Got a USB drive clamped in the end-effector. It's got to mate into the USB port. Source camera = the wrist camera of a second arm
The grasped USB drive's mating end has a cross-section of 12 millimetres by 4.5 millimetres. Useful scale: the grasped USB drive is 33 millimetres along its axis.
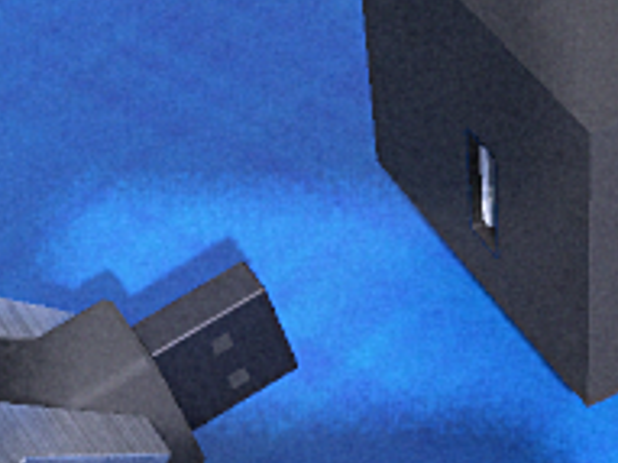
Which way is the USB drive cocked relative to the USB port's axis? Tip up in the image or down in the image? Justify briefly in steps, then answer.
Tip at (272,314)
10 mm back along its center line: (178,370)
If it were straight, that would be at (173,356)
The difference has a component of 15.1 px down in the image
At about 11.08 px/mm, that's 15.1 / 11.08 = 1.4 mm
Its back end leans asin(1.4 / 10) = 8° that way, so its tip points up in the image
Answer: up
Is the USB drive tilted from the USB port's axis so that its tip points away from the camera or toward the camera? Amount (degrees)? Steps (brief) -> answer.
If it were straight, the USB drive would be seen about 75° from end-on
It's seen about 83° from end-on
Its back end leans 83 - 75 = 8° away from the camera, so its tip points toward the camera
Answer: toward, 8°
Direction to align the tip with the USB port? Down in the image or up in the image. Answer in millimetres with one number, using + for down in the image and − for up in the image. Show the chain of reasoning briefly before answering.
Tip at (272,314), USB port at (482,194)
Gap along the axis ≈ 22.4 mm
Pushed straight in, it lands at (481,225)
Its miss has a component of 28.2 px down in the image
Scale that way ≈ 10.63 px/mm
Offset = 28.2 / 10.63 = 2.7 mm
Answer: -2.7
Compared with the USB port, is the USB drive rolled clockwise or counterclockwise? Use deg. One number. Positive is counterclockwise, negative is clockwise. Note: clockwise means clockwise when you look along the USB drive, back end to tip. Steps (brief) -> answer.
Across its tip, its midline runs from (261,299) to (283,329)
Matched to the USB port, that would run from (261,299) to (283,328)
So it's rolled about 1° clockwise
Answer: -1
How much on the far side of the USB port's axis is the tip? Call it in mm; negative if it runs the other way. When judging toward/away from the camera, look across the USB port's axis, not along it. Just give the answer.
3.5
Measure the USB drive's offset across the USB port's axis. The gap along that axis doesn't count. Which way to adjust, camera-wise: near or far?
Near.
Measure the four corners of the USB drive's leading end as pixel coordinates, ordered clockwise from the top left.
(243,258), (266,288), (300,368), (278,338)
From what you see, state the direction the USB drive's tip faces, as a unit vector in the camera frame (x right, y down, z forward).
[0.83, -0.53, 0.19]
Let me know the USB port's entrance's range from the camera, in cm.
19.9 cm
